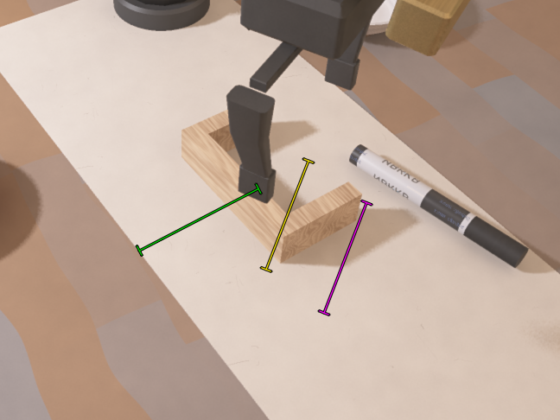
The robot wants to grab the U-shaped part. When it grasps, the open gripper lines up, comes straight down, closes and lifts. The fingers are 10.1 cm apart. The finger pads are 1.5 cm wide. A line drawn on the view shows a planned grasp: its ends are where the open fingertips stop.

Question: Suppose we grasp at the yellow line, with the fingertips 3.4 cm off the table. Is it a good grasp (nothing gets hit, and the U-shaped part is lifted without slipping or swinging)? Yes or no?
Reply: No
